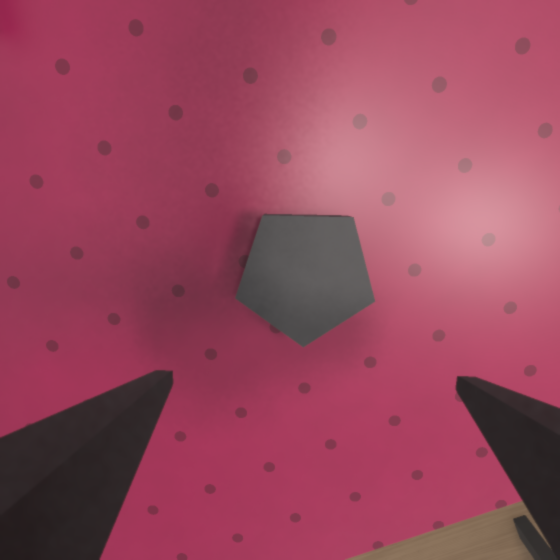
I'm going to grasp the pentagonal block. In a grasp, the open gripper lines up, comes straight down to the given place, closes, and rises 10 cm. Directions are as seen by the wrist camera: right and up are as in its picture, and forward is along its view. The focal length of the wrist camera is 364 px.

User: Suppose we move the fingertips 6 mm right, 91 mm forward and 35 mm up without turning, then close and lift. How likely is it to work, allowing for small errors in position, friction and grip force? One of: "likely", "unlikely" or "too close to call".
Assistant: likely
